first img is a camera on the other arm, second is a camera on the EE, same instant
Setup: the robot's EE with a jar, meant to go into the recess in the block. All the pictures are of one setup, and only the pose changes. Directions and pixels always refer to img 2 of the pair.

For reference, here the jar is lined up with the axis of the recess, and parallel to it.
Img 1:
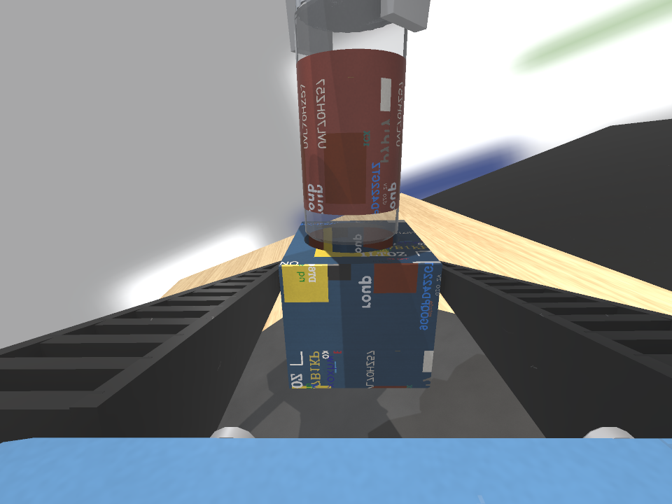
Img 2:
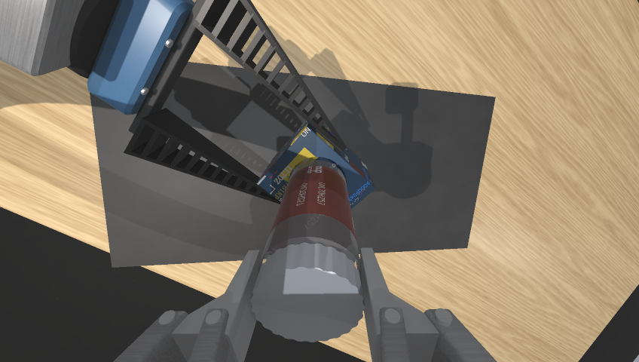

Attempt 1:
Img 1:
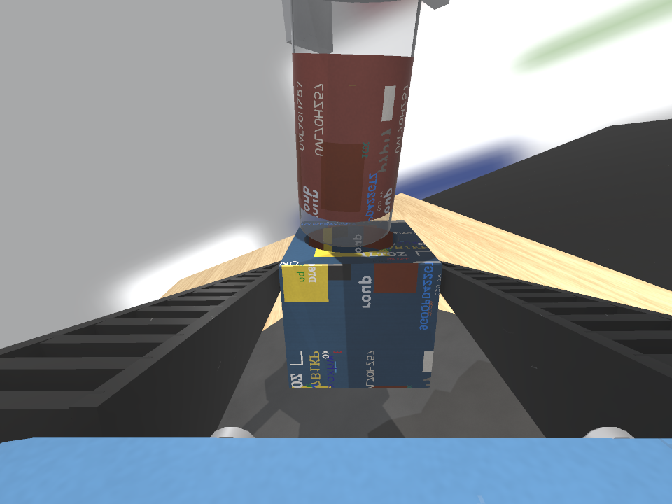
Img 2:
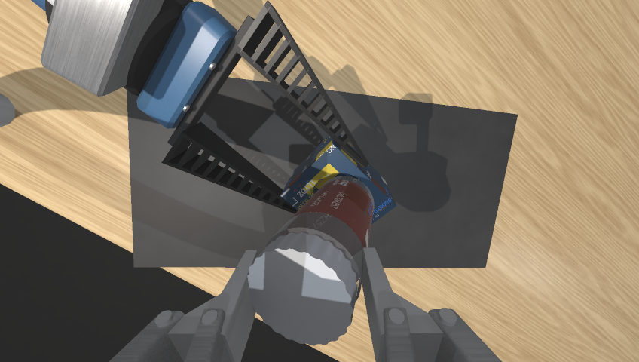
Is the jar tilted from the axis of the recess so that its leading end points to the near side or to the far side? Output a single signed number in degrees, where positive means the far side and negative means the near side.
7.8
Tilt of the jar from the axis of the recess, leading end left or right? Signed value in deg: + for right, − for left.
11.3
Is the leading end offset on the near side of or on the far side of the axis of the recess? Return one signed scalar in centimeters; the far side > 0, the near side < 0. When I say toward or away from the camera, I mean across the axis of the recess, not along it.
0.05
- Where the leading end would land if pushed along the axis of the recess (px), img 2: [345, 199]

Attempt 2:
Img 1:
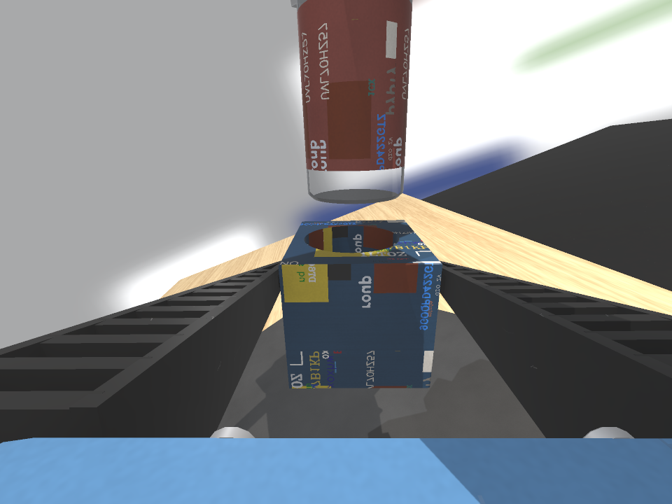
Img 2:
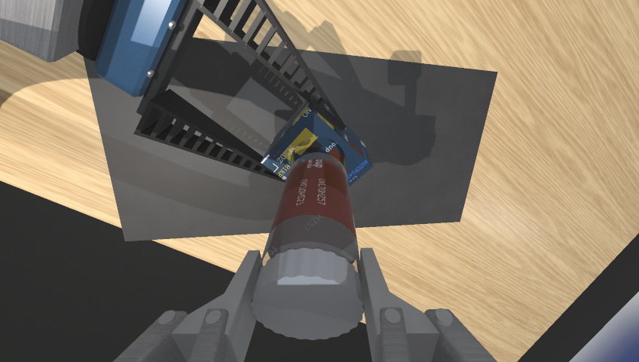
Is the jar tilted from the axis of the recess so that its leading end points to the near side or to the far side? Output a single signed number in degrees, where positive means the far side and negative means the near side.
1.1
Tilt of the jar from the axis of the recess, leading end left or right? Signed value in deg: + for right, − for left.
0.6
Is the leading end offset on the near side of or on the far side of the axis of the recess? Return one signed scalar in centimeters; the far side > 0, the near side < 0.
0.28
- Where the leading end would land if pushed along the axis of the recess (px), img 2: [318, 166]

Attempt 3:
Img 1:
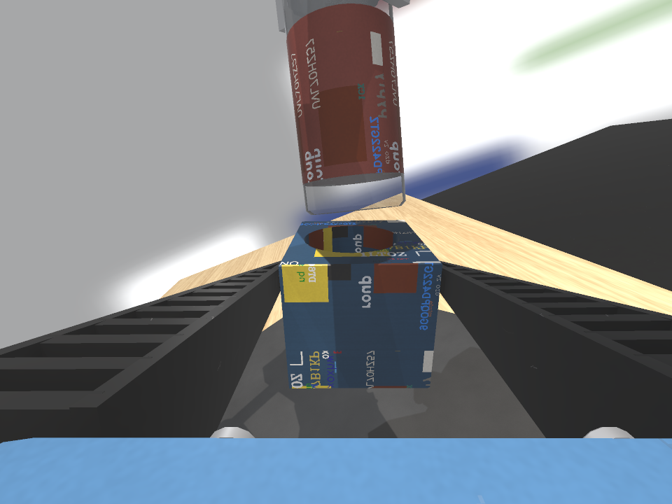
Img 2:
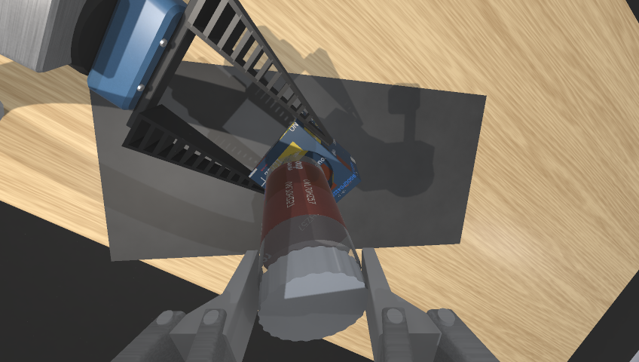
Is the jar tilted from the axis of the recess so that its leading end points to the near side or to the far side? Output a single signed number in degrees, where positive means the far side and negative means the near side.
-0.7
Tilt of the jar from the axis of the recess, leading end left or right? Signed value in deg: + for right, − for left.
-11.9
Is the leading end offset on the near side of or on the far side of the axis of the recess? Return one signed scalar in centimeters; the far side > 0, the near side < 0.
-0.19
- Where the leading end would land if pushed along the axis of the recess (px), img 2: [298, 172]
